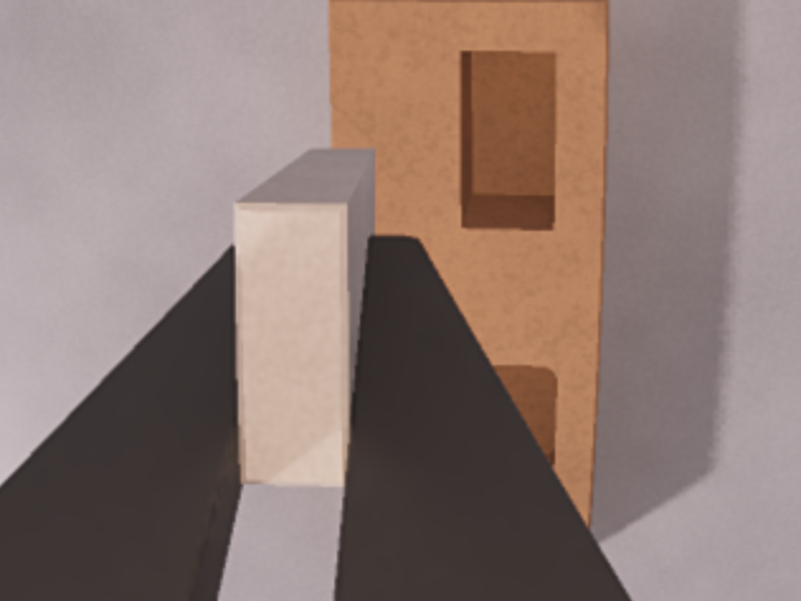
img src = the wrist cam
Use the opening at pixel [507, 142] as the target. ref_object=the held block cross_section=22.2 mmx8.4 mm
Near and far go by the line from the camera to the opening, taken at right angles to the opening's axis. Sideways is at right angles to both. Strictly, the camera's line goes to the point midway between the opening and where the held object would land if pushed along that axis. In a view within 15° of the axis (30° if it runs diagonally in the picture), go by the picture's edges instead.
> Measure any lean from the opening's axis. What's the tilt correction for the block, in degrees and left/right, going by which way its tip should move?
3° right
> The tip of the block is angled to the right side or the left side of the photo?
It is angled to the left side.
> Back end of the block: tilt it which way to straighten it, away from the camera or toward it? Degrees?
Away from the camera, 13°
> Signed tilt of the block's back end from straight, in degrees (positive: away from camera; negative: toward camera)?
-13°
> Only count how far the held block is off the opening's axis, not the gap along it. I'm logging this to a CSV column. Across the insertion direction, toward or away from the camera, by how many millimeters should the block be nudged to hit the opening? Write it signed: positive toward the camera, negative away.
12.9
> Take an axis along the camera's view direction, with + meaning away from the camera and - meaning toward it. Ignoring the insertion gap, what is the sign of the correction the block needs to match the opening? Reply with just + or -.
-
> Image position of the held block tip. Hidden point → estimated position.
(343, 231)
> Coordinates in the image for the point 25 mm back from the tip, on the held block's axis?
(330, 262)
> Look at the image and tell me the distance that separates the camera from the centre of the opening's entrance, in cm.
17.3 cm
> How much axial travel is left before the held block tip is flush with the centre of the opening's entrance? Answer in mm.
Can't tell exactly from nearly end-on: about 26 to 44 mm. A look from the side would settle it.
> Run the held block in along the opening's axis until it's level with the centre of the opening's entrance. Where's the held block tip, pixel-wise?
(382, 171)
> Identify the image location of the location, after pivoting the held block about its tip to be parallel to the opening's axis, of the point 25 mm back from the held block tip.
(298, 300)
